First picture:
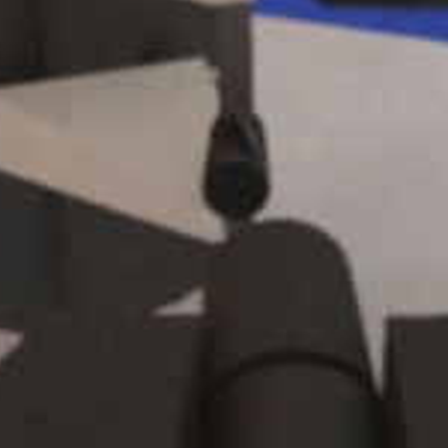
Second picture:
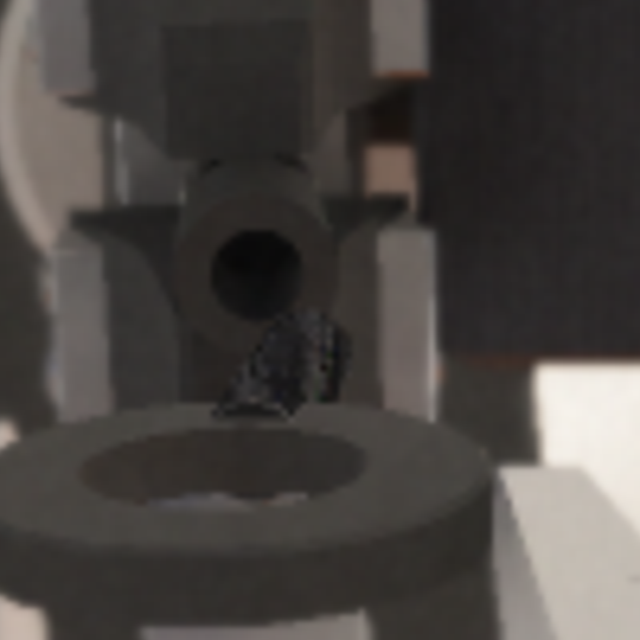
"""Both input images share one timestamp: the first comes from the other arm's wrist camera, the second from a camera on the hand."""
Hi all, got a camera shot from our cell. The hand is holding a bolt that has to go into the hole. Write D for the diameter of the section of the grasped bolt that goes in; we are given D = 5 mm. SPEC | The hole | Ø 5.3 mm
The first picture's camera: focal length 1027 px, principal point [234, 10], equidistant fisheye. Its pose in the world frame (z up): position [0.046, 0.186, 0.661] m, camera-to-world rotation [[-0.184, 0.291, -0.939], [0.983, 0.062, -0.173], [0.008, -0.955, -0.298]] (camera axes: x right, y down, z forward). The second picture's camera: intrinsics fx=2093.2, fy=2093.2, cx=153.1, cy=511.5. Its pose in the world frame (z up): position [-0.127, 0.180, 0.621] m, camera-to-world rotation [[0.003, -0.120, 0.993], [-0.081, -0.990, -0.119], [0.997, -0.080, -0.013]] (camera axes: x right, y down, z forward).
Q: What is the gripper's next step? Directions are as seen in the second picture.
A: Tilt the bolt's tail end 10 degrees right, pivoting on its tip. Move the bolt 0.0025 m left and 0.0023 m up in the image. Then push it straight in.
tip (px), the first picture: [236, 189]
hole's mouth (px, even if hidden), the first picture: [277, 284]
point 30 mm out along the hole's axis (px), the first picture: [261, 112]
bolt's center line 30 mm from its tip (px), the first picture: [237, 109]
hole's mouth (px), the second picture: [257, 275]
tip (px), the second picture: [307, 354]
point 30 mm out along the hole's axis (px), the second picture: [273, 418]
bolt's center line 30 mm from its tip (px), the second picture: [208, 531]
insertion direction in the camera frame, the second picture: [0.02, -0.31, 0.95]
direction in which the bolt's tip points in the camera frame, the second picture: [0.20, -0.30, 0.93]
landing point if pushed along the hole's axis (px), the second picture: [300, 315]
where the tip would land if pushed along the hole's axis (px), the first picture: [237, 252]
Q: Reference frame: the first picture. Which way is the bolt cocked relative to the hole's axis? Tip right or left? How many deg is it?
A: 0 degrees
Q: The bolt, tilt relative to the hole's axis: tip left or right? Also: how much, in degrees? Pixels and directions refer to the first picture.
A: 0 degrees
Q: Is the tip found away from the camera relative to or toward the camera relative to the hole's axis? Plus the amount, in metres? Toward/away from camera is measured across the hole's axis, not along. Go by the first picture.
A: toward, 0.0024 m
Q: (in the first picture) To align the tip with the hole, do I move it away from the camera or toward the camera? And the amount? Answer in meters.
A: away, 0.0024 m
